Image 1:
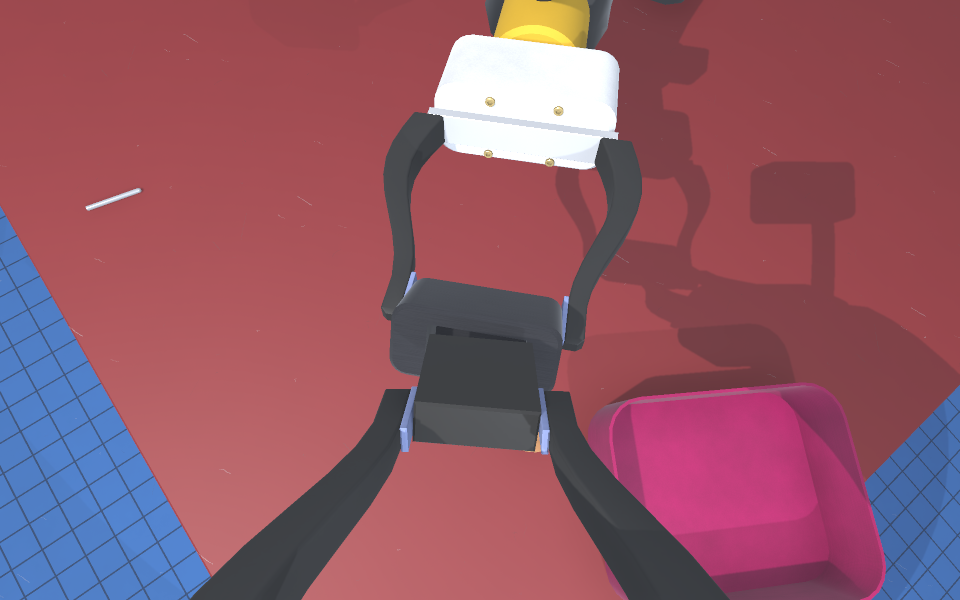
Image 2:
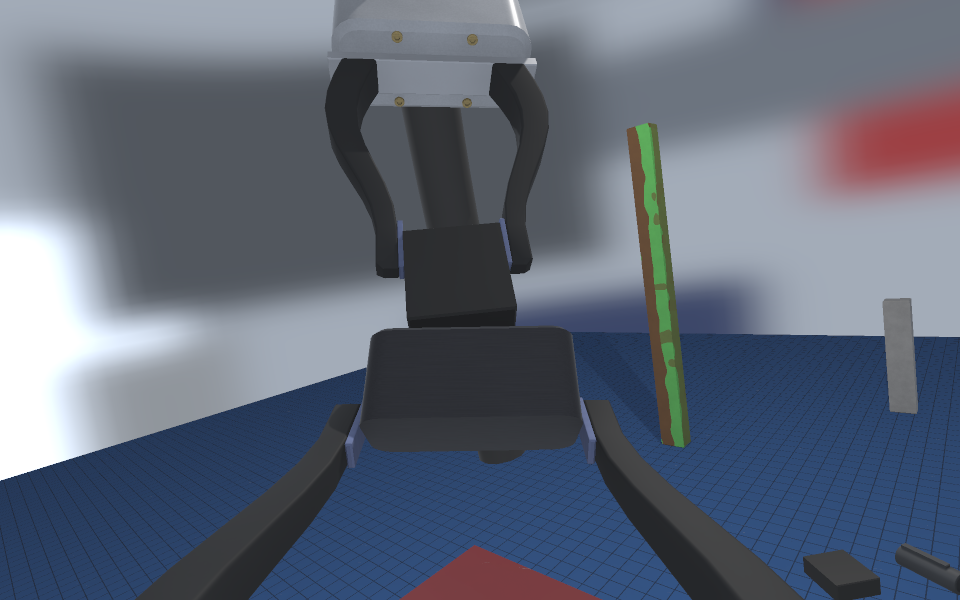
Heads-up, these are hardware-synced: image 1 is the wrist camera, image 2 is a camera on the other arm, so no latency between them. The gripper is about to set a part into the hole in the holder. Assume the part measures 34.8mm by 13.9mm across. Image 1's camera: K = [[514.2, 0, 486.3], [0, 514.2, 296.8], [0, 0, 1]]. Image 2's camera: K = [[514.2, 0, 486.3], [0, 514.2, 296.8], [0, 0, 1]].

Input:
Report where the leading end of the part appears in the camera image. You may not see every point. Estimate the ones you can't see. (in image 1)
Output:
(479, 354)

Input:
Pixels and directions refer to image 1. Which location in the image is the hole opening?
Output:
(474, 350)

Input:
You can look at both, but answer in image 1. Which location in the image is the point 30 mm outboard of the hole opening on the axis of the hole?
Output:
(460, 396)

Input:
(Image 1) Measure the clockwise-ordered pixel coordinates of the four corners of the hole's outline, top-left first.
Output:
(427, 324), (527, 340), (521, 377), (424, 360)

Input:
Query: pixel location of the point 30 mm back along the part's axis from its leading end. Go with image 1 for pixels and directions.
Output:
(476, 409)

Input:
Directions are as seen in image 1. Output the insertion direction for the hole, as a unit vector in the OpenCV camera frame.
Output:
[0.13, -0.36, 0.92]

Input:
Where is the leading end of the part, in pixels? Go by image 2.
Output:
(463, 325)

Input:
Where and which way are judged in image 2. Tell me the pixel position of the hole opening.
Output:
(470, 346)

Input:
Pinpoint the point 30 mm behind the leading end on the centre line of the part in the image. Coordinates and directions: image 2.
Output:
(454, 256)

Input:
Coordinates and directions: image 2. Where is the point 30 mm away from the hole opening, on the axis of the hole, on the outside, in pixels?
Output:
(471, 270)

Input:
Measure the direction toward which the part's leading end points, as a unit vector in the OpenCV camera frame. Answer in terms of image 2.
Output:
[0.13, 0.79, -0.59]

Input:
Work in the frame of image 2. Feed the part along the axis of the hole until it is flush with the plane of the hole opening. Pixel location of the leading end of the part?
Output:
(463, 343)

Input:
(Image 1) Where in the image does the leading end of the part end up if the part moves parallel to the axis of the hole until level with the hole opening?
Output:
(481, 346)

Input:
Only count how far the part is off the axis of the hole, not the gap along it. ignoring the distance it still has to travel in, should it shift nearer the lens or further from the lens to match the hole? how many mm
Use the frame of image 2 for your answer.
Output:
further from the lens, 2.0 mm

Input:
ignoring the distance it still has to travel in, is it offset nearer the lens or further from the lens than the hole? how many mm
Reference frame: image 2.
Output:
nearer the lens, 2.0 mm

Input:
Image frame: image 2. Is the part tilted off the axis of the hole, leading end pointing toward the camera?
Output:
yes

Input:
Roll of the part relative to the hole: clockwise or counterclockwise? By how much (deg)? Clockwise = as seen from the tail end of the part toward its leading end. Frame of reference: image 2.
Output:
counterclockwise, 1 deg

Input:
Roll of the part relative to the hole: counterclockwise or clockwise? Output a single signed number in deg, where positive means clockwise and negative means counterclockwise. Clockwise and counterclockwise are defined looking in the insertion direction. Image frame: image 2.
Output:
-1

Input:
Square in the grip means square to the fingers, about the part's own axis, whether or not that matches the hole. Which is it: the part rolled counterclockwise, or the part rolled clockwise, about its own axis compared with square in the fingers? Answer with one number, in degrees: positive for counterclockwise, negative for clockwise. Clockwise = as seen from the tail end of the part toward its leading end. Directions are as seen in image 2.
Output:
-5

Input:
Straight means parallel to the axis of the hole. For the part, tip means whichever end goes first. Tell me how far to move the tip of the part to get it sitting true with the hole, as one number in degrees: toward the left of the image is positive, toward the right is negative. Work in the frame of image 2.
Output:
7°

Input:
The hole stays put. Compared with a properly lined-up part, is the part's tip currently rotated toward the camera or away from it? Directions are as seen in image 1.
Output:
The tip is rotated 2° toward the camera.

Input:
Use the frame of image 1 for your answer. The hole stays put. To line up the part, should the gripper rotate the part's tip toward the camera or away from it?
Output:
Rotate the tip 2° away from the camera.

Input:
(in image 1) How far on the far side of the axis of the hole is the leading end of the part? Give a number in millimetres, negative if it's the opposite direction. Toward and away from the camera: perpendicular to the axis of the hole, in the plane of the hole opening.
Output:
-2.5
